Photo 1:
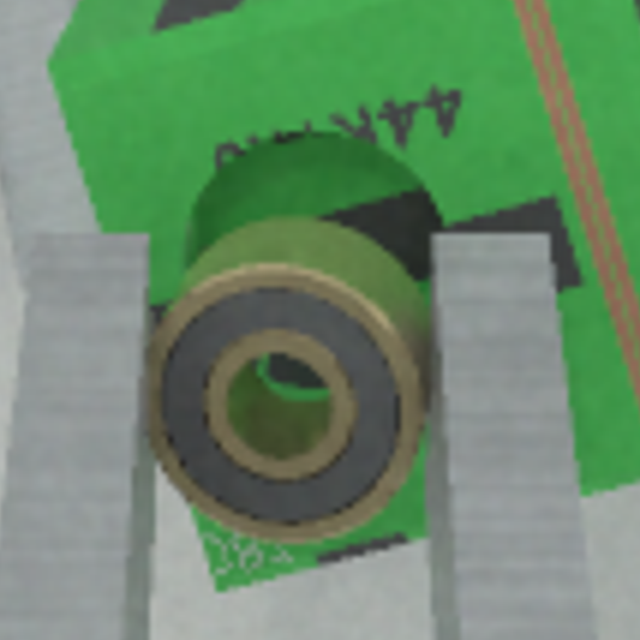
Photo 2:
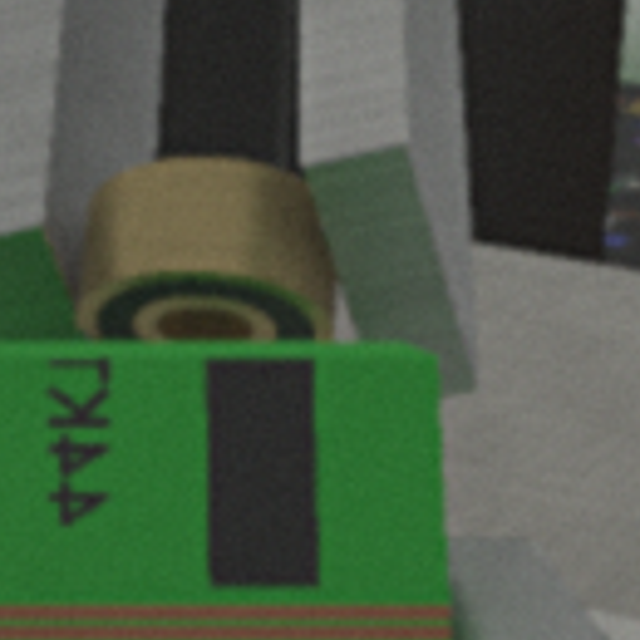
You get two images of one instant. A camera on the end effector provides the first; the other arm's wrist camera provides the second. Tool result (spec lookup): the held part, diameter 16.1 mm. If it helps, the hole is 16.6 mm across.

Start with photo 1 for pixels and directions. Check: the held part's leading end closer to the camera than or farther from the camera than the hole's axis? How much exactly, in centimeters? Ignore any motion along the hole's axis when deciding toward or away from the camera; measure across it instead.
0.18 cm farther
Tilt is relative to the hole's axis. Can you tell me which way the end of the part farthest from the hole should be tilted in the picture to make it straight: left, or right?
Right
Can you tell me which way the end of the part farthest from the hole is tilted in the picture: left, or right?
Left
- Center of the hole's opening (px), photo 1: [316, 260]
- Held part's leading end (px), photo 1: [301, 350]
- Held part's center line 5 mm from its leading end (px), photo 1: [287, 386]
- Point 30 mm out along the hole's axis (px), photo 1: [279, 489]
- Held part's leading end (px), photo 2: [205, 328]
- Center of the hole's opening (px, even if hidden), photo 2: [194, 453]
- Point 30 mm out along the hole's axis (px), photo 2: [189, 25]
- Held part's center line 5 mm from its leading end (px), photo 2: [211, 255]
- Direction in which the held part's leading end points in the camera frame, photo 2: [-0.09, 0.95, -0.30]
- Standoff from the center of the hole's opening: 0.92 cm
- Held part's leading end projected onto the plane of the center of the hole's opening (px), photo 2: [207, 464]
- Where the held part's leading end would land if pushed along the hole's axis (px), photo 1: [311, 288]
